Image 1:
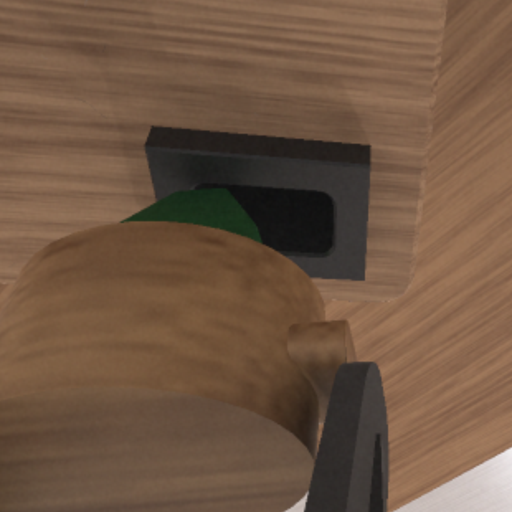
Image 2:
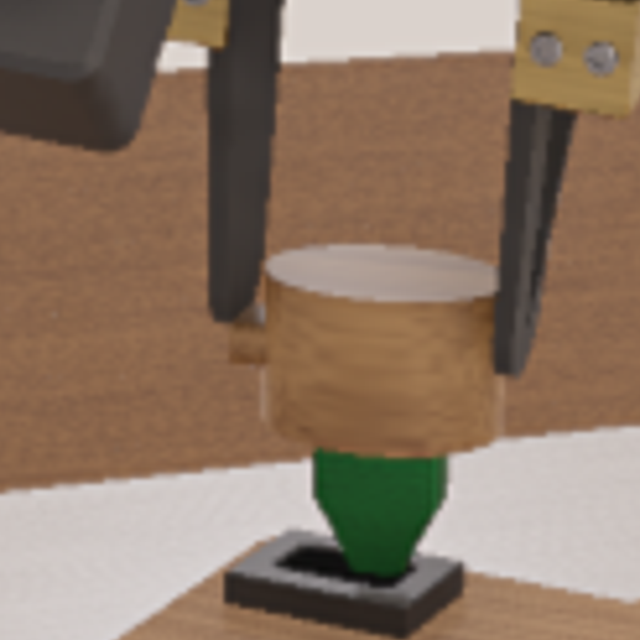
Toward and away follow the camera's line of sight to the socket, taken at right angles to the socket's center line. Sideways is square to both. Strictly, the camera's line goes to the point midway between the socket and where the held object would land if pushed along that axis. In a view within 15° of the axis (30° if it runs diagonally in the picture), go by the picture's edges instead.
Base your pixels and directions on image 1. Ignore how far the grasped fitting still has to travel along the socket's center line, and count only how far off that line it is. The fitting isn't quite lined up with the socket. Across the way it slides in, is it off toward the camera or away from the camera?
toward
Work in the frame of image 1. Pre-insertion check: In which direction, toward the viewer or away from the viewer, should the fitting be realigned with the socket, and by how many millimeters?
Away from the viewer, 2.7 mm
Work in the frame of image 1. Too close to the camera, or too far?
Too close.
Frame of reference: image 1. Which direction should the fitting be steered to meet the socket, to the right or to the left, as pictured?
It should be steered to the right.
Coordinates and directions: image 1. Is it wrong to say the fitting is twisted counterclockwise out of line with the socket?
No
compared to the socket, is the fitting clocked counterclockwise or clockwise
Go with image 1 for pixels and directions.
counterclockwise
